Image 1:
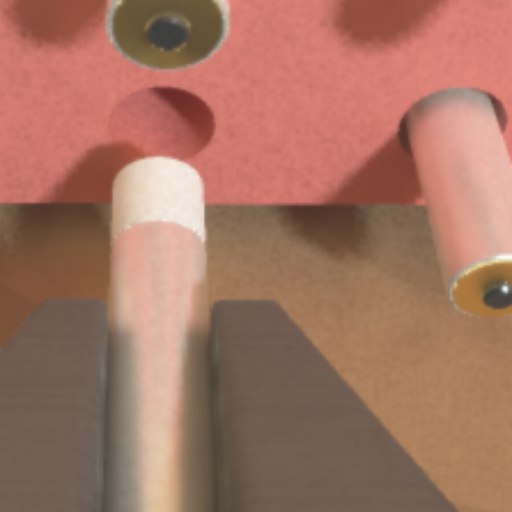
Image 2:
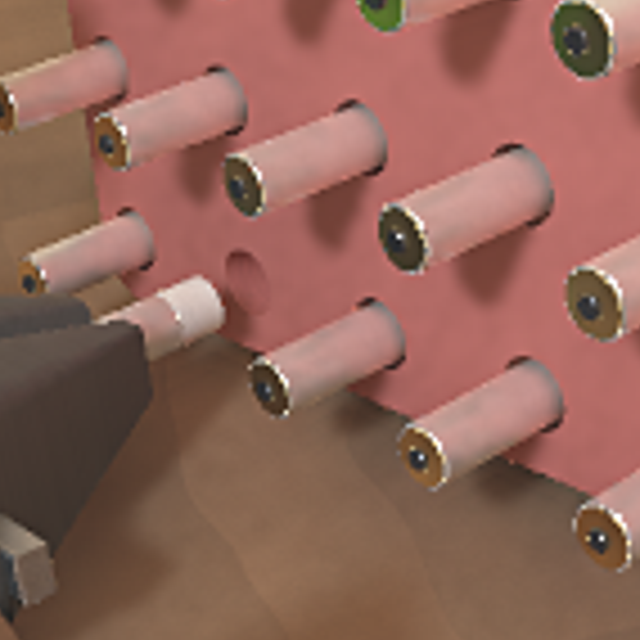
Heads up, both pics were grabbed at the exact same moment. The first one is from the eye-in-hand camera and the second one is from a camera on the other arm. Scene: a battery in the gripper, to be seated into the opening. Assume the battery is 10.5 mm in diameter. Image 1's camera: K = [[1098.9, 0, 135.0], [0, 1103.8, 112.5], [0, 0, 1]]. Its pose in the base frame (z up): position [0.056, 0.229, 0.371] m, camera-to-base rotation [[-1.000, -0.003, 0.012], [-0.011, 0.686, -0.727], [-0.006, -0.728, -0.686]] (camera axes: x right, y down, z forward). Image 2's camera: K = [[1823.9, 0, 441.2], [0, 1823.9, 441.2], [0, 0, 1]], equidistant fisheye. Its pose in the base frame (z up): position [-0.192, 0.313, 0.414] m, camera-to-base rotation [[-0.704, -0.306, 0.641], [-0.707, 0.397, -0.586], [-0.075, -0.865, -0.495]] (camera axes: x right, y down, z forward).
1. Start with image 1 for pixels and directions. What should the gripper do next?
It's lined up and straight, so push it straight in.

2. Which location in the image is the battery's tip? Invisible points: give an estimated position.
(158, 186)

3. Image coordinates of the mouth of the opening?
(161, 126)

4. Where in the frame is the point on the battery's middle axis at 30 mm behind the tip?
(159, 414)

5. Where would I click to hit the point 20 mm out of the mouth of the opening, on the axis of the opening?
(163, 254)

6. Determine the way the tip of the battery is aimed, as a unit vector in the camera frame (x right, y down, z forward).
[0.01, -0.69, 0.73]

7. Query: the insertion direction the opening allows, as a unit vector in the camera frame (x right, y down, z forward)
[0.01, -0.69, 0.73]

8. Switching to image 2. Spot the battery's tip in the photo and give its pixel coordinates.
(206, 303)

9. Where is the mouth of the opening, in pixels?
(247, 282)

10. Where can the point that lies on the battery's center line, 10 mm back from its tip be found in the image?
(163, 323)

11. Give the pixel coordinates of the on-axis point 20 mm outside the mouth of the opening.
(161, 322)

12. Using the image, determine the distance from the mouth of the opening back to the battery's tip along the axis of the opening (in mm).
9.4 mm

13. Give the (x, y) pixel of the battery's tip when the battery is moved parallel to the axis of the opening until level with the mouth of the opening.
(246, 284)

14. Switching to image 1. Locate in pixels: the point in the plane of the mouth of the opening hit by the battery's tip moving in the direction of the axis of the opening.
(157, 129)
